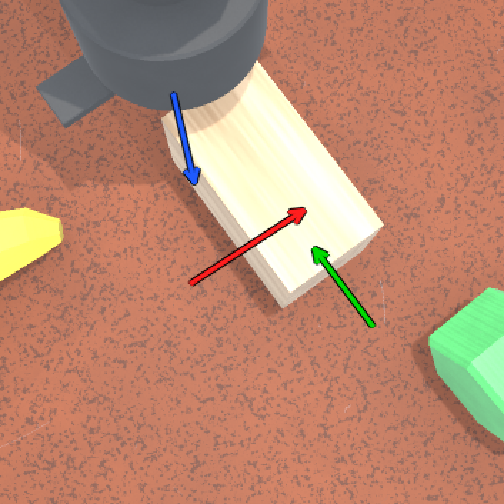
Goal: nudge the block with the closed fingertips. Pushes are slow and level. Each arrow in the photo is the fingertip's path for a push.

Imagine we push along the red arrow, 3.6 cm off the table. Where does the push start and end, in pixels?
From (191, 282) to (303, 210)

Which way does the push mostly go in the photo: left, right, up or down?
right

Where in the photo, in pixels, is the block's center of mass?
(268, 189)

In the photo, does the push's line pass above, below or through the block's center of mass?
Below it

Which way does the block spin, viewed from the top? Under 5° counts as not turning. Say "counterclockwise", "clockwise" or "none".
counterclockwise
